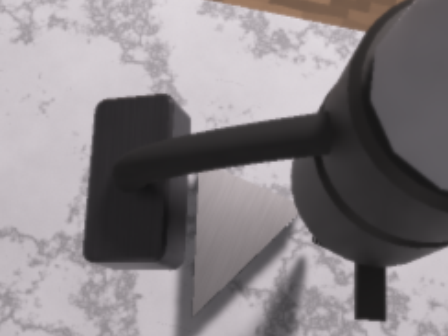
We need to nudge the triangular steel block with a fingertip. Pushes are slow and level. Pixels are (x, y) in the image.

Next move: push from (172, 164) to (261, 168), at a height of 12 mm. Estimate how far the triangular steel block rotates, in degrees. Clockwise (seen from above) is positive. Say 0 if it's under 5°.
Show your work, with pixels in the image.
In the image, it goes mostly right.
The center of mass is at (231, 230).
The push's line passes above the center of mass.
Pushing right, above the center of mass, turns it clockwise.
Answer: 44
